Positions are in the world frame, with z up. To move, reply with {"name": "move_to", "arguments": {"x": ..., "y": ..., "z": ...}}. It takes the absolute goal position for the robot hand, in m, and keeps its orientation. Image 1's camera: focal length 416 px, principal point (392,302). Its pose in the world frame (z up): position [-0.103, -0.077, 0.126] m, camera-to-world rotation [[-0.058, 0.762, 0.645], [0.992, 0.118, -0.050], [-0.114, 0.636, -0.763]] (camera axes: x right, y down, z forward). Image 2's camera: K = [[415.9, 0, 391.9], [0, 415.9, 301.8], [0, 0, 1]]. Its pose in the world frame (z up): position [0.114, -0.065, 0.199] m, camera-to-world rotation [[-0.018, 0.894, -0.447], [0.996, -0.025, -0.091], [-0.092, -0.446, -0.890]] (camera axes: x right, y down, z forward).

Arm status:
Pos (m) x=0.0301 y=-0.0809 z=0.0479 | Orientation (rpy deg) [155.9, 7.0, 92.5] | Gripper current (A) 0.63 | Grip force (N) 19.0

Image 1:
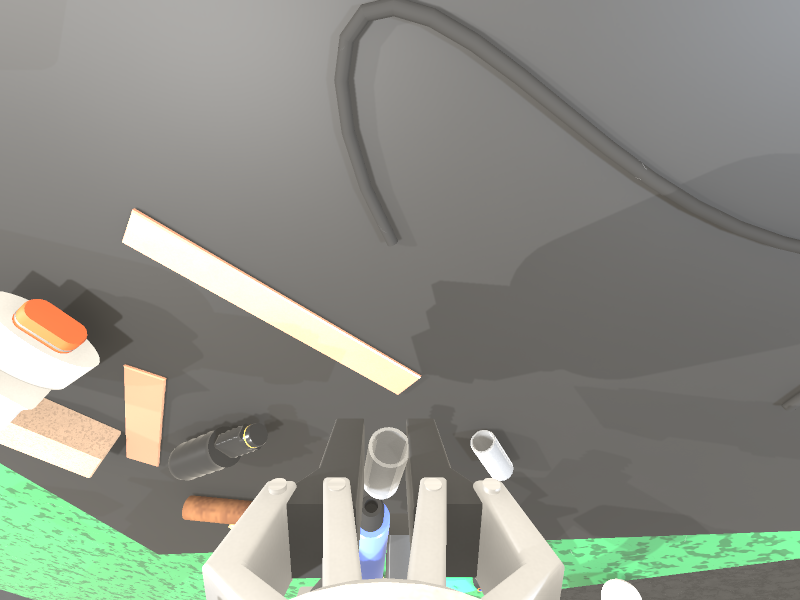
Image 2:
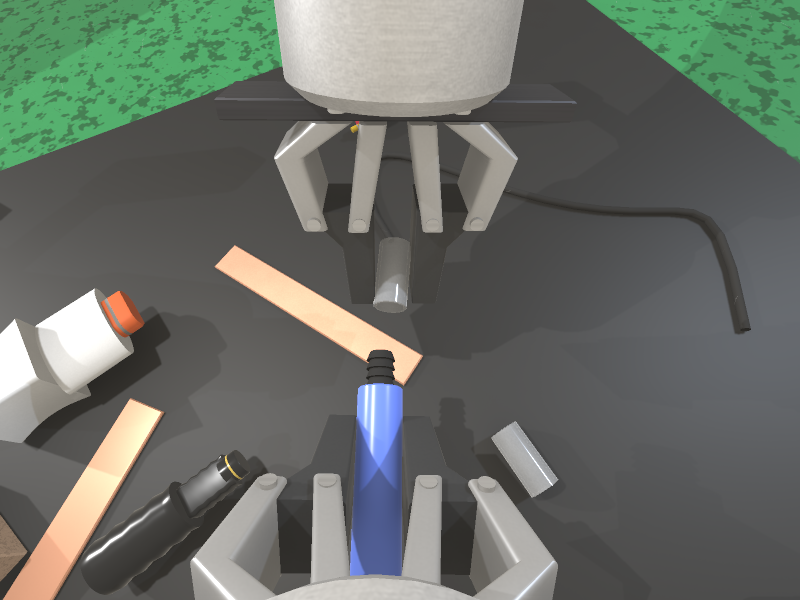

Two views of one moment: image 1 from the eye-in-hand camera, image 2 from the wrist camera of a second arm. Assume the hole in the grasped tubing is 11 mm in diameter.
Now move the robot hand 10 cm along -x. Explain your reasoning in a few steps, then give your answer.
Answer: Now at x=0.0301 y=-0.0809 z=0.0479
Move by x=-0.1000 y=0.0000 z=0.0000
x: 0.0301 - 0.1000 = -0.0699
y: -0.0809 + 0.0000 = -0.0809
z: 0.0479 + 0.0000 = 0.0479
Answer: {"name": "move_to", "arguments": {"x": -0.0699, "y": -0.0809, "z": 0.0479}}
